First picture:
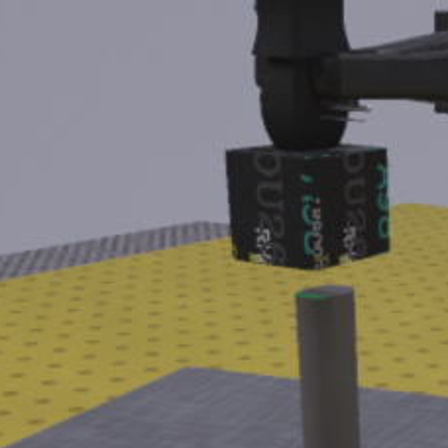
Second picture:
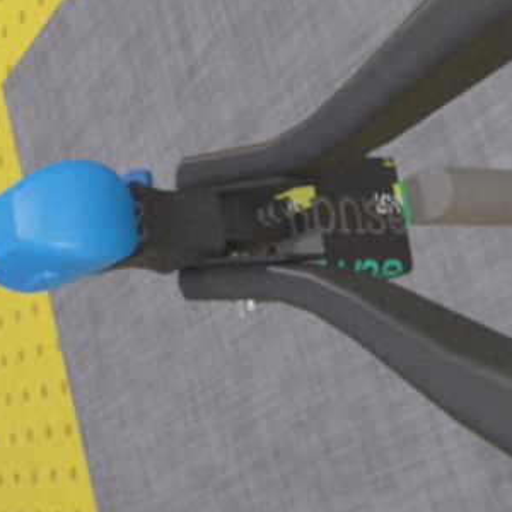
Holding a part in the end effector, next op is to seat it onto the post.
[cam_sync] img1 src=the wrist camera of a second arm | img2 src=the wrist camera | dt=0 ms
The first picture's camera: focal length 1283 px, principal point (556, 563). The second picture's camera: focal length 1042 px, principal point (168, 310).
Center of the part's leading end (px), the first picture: (312, 255)
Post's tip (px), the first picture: (324, 291)
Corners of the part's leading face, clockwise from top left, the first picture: (229, 259), (311, 241), (392, 252), (314, 272)
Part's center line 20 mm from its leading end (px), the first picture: (306, 118)
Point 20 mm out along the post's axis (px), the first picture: (319, 162)
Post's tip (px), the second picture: (422, 195)
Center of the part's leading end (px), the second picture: (354, 232)
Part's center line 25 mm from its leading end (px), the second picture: (210, 230)
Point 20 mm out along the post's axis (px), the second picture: (314, 191)
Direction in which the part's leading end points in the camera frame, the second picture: [0.82, -0.04, 0.56]
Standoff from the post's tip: 7 mm
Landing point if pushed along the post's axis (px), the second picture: (390, 232)
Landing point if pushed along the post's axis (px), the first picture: (315, 301)

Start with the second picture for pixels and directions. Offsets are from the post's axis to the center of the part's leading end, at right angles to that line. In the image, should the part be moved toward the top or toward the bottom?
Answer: Top

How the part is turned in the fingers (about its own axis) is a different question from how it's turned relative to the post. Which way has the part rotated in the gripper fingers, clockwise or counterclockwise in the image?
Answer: Counterclockwise

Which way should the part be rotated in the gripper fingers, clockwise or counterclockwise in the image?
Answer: Clockwise

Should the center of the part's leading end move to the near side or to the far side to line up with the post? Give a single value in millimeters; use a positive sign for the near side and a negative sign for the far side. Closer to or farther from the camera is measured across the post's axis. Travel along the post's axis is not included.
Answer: 6

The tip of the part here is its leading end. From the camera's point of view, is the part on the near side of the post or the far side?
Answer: The far side.
